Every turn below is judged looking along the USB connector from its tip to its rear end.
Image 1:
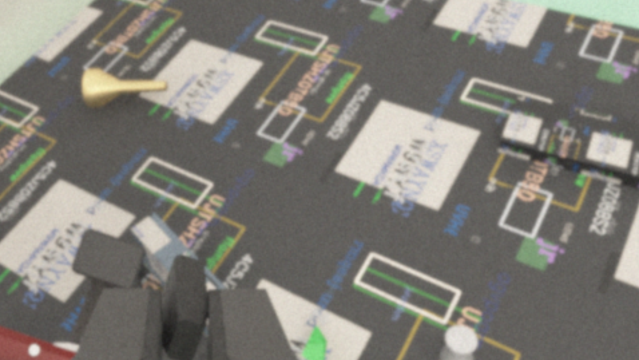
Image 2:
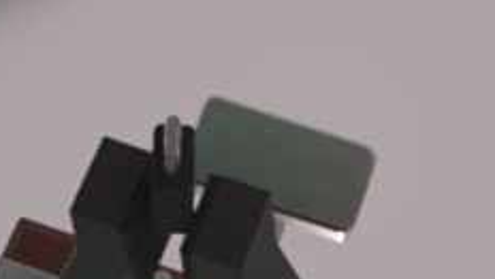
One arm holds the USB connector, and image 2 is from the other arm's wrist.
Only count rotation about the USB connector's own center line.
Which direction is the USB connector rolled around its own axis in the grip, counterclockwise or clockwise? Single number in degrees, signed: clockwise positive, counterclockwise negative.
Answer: -19
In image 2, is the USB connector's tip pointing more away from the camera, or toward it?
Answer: Toward
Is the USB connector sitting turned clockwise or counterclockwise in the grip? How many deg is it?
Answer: Counterclockwise, 19 degrees
